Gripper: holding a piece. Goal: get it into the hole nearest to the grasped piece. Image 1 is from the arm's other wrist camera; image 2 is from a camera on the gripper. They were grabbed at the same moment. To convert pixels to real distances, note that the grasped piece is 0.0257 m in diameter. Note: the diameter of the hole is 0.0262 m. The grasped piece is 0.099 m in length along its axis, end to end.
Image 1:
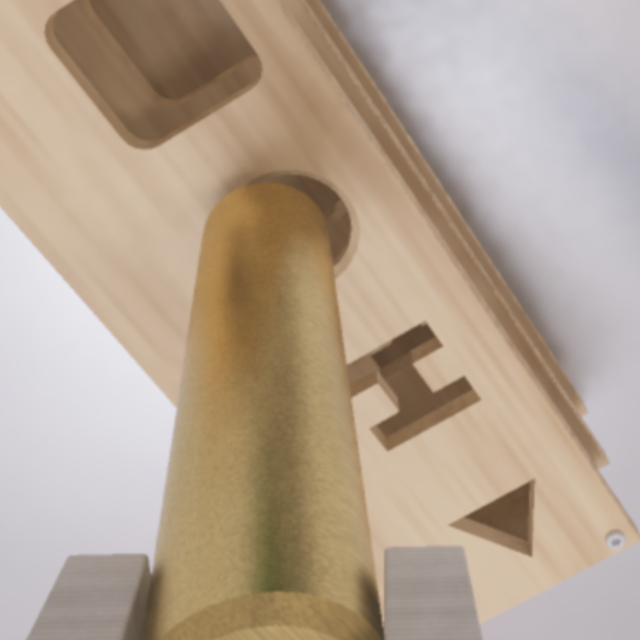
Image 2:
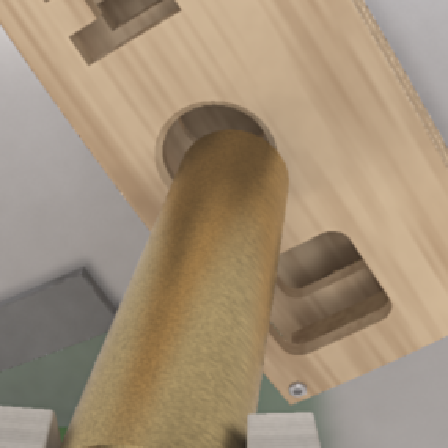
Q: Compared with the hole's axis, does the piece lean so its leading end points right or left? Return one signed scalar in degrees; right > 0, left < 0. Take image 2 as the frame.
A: 4

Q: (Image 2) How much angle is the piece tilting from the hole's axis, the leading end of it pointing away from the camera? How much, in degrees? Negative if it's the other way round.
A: 0

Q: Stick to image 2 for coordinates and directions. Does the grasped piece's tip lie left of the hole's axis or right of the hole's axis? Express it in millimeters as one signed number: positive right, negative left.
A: 5.1

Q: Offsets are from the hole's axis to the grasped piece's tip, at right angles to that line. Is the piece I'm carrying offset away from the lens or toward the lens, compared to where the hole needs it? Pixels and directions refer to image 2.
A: It's offset away from the lens.

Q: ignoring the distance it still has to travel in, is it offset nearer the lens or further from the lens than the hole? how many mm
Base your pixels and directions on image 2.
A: further from the lens, 1.6 mm
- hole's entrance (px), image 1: (290, 233)
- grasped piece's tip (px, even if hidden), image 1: (266, 235)
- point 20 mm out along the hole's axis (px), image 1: (285, 282)
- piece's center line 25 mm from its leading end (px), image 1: (265, 300)
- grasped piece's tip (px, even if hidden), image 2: (234, 176)
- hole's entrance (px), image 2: (215, 158)
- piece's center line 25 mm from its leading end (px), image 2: (219, 231)
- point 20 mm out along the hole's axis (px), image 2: (208, 199)
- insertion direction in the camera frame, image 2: [0.02, -0.31, 0.95]
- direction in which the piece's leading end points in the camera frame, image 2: [0.10, -0.30, 0.95]
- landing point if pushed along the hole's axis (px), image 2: (235, 166)
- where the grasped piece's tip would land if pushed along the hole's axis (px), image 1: (267, 224)
